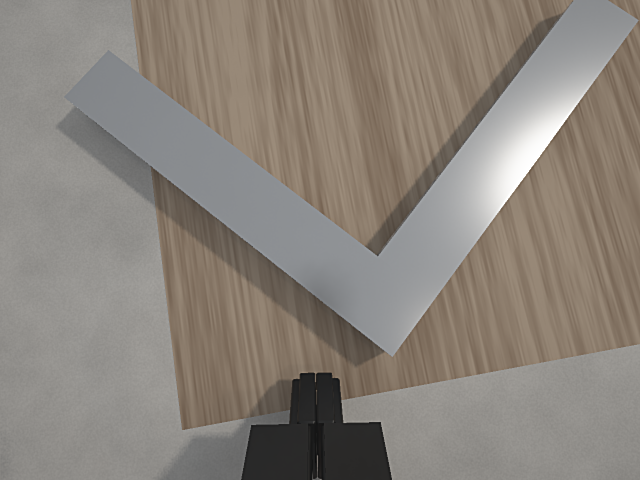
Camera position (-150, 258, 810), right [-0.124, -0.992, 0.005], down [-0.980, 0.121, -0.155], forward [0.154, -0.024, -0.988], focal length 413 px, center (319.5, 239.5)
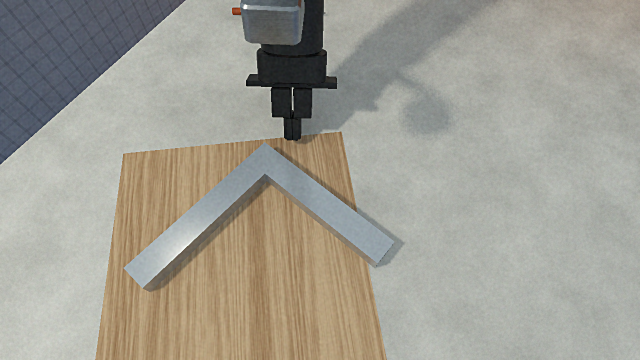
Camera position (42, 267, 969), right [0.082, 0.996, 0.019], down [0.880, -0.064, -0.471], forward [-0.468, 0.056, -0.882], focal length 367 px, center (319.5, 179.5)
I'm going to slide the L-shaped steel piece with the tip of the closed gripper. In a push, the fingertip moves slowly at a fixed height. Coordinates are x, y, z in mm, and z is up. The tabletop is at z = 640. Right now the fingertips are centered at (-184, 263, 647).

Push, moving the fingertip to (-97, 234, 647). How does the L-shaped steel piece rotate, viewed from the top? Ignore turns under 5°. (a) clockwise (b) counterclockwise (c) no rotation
c
